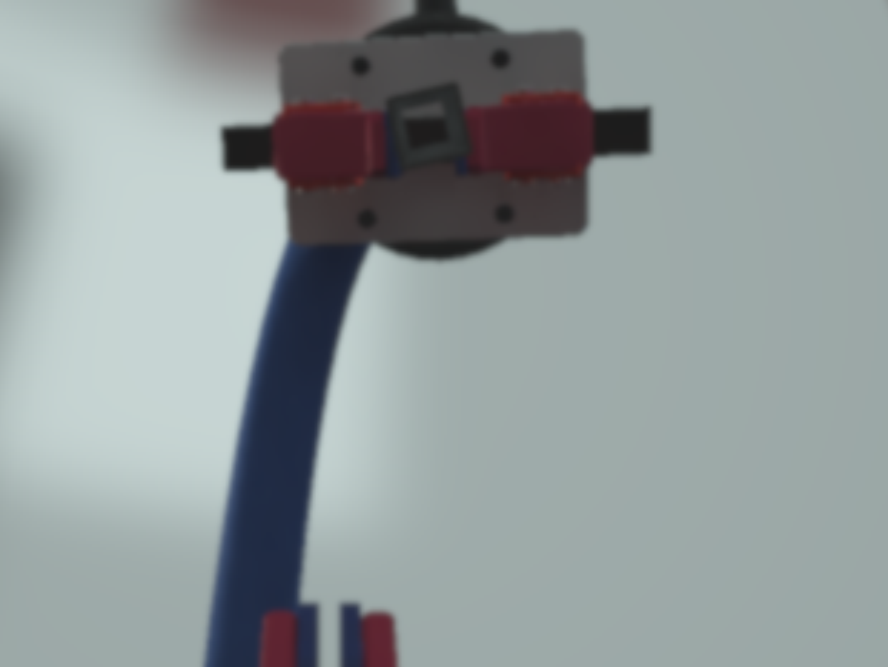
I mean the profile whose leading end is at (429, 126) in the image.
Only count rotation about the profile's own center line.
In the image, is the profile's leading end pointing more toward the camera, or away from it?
Toward

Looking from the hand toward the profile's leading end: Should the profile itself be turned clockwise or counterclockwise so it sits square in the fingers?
Counterclockwise

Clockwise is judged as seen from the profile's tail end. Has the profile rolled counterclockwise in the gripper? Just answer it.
No

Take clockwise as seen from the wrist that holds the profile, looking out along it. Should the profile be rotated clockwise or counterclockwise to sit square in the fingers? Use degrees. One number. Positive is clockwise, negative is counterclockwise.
-11

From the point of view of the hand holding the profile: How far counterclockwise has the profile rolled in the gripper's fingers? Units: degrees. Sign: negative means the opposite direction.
-11
